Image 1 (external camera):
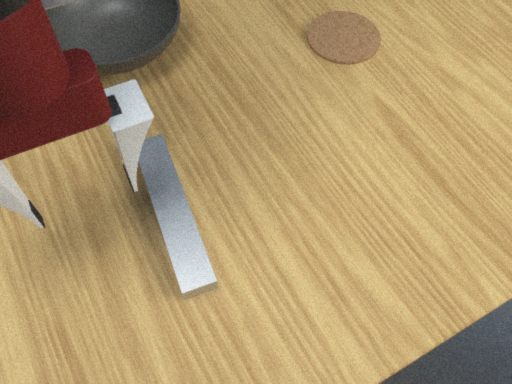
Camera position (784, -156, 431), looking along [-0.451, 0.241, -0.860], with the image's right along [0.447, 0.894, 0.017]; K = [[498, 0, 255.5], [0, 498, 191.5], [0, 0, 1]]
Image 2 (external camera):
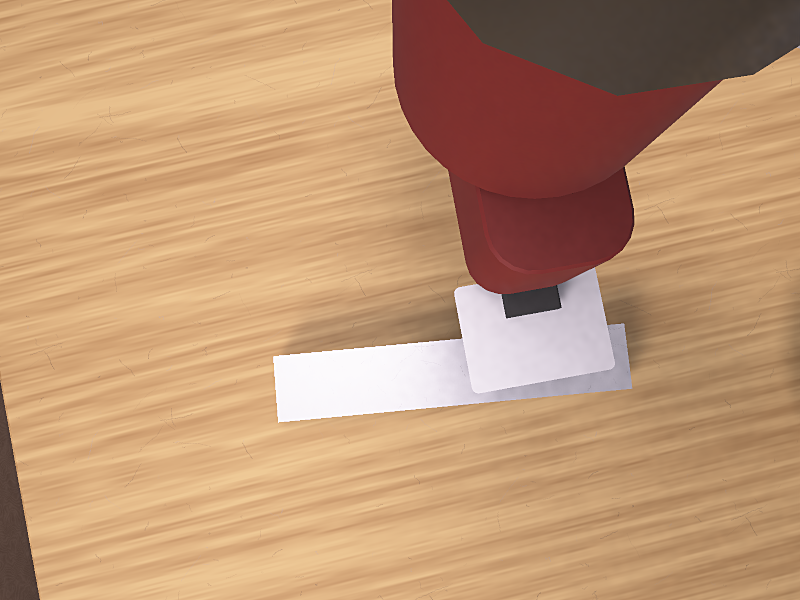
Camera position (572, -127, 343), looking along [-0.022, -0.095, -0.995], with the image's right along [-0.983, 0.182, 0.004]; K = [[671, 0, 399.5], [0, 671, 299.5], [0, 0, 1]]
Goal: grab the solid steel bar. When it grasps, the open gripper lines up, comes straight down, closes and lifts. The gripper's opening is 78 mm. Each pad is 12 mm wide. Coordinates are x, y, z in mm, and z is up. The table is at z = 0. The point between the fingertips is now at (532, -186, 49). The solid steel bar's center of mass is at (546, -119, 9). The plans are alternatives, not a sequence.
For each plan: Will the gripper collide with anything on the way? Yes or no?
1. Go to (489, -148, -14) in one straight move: Yes
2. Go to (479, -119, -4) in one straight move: Yes
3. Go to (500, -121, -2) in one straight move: Yes
